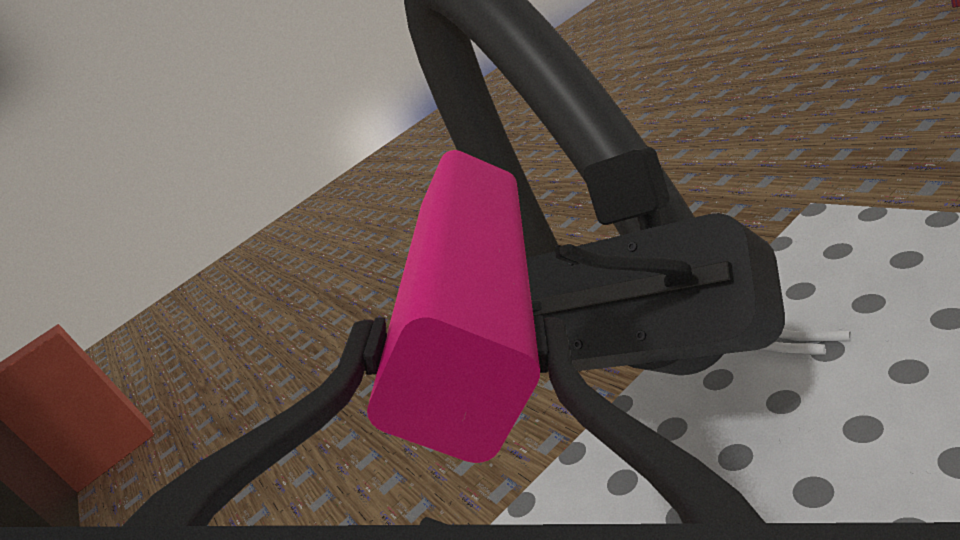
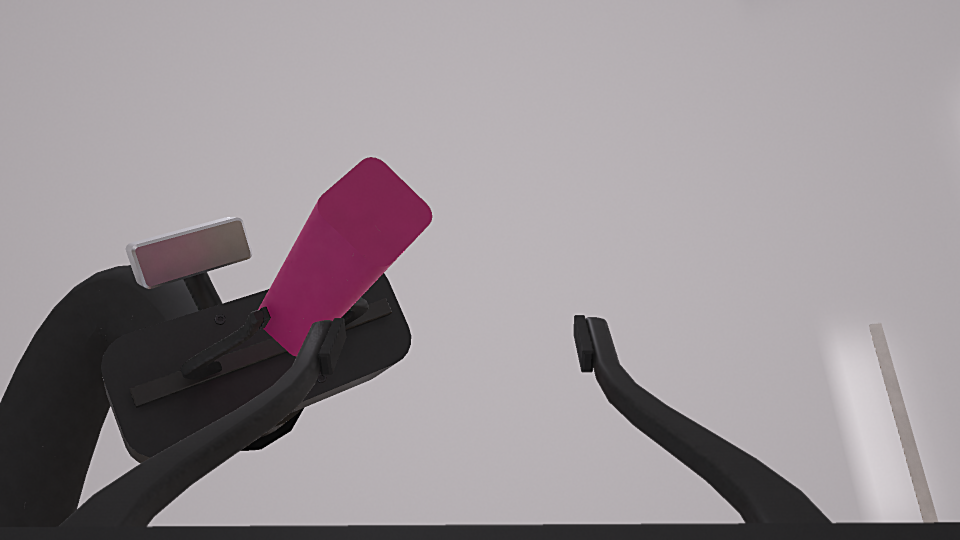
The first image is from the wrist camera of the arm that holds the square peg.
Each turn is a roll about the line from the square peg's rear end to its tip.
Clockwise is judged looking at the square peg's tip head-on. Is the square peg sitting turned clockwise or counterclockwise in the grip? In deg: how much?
counterclockwise, 25 deg
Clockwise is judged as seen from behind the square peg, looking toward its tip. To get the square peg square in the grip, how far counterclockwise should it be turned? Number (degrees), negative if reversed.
25
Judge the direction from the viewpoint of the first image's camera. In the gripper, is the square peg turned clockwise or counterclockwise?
clockwise
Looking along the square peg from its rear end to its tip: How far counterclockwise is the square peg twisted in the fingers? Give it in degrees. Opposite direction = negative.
-25
